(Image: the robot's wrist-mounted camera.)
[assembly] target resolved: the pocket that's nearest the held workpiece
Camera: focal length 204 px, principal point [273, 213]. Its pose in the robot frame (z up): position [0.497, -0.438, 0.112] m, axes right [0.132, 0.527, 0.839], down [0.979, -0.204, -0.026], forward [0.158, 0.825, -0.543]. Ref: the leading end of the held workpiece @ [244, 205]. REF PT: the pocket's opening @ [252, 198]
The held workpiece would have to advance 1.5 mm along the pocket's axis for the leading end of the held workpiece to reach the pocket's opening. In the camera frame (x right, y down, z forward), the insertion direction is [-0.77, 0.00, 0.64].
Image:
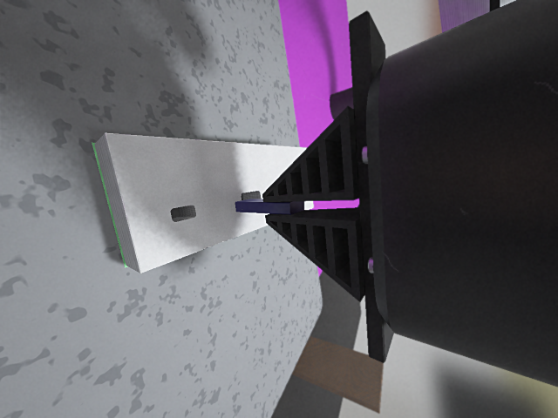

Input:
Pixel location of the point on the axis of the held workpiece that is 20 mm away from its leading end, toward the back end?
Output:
[269, 205]

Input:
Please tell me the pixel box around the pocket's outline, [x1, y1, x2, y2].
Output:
[241, 190, 262, 208]

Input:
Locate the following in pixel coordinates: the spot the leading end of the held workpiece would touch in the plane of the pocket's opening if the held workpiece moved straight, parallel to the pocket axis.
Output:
[242, 205]

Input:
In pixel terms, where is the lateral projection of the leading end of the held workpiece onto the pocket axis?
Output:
[254, 198]

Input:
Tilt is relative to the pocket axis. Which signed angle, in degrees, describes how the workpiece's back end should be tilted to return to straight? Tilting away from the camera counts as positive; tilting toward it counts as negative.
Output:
-2°

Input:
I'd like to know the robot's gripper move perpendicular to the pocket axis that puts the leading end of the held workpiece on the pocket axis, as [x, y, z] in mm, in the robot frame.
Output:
[-2.7, 9.2, 1.2]

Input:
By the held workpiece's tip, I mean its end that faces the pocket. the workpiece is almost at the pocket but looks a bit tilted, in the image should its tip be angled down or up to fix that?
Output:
its tip should be angled down.

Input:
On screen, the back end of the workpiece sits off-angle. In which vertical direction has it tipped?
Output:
Down

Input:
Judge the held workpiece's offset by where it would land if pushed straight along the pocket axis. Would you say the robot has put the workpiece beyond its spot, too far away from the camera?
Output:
No

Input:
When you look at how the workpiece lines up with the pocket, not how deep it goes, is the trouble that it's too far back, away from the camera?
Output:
No

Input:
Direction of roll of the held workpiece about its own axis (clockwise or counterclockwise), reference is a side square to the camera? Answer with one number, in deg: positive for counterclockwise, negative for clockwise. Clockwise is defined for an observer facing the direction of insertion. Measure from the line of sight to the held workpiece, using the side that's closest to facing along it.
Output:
10

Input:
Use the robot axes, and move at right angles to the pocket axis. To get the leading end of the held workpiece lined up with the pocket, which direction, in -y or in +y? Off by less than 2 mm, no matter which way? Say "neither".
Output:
+y

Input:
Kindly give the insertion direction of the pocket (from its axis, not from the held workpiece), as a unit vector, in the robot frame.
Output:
[0.00, 0.13, -0.99]
